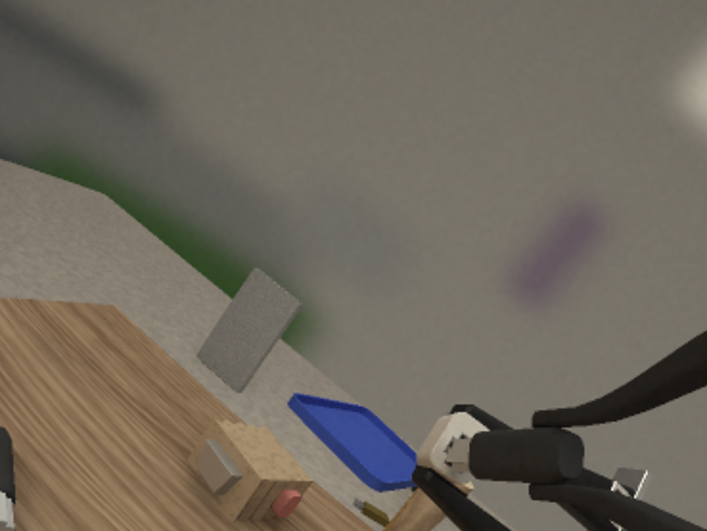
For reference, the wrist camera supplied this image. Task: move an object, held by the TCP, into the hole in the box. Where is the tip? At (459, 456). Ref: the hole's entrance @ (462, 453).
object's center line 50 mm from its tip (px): (556, 455)
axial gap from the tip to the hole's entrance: 2 mm
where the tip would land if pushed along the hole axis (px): (457, 456)
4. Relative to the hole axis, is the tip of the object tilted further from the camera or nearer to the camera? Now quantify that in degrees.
nearer, 10°
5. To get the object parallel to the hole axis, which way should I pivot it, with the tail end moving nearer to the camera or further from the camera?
nearer
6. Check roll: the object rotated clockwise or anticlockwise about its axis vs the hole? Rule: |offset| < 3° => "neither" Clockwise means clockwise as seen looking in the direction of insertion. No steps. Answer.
anticlockwise
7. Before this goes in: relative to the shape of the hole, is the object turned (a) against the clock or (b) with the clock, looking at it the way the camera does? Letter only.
a
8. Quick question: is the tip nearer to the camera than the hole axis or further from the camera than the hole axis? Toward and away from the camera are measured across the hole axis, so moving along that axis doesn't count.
nearer
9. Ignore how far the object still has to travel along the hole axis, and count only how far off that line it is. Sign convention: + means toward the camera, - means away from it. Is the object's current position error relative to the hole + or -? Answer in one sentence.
The error is +.
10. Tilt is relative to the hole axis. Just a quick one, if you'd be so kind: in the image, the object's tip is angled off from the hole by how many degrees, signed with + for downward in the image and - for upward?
-2°
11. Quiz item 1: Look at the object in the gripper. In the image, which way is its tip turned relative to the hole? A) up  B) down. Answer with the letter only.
A
